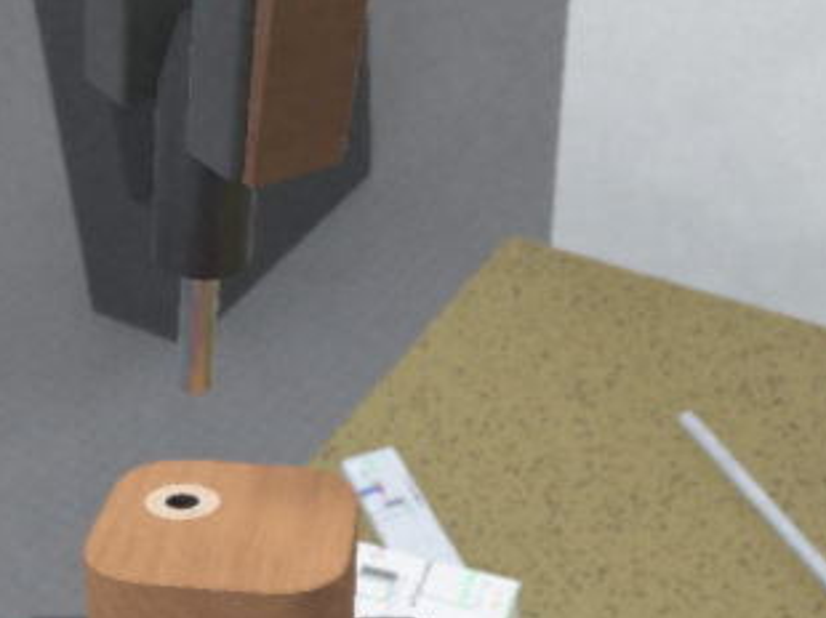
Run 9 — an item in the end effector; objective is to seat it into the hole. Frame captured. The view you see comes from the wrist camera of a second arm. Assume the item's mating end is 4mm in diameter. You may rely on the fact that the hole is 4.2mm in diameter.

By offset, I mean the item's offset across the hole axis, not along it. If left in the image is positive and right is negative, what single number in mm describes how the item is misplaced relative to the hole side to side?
-1.7 mm
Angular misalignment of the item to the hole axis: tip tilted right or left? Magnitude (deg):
left, 3°
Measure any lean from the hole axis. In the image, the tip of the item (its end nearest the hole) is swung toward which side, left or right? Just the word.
left
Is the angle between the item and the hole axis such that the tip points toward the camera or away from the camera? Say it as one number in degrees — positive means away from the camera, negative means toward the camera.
14
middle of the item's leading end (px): (194, 387)
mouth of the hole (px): (182, 501)
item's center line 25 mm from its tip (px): (204, 196)
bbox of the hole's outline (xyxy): [164, 493, 199, 510]
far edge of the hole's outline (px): (182, 493)
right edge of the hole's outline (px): (199, 501)
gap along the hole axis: 15.0 mm
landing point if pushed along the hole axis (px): (196, 502)
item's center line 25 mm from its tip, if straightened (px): (190, 175)
